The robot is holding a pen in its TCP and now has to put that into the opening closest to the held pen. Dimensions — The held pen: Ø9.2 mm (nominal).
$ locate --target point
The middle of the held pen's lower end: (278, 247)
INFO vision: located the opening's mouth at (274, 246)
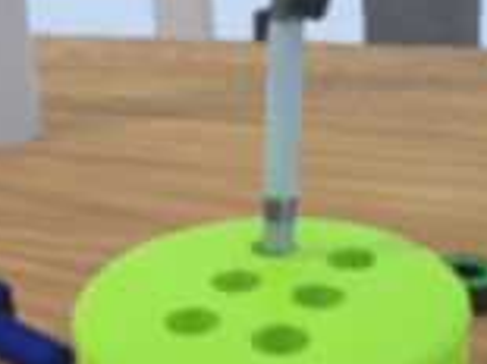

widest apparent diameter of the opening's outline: 48 px
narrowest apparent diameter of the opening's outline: 20 px
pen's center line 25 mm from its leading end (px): (281, 167)
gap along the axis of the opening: 2.3 mm
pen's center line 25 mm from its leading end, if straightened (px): (274, 165)
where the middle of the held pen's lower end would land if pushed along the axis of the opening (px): (278, 254)

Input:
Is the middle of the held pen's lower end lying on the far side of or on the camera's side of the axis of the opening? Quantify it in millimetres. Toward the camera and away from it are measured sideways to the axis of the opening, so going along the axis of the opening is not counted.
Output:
Can't tell exactly from this view: probably between 11.0 mm to the camera's side and 1.0 mm to the camera's side. A closer look or another angle would help.

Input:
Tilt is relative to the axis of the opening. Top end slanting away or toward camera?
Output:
toward
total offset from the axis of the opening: 5.8 mm
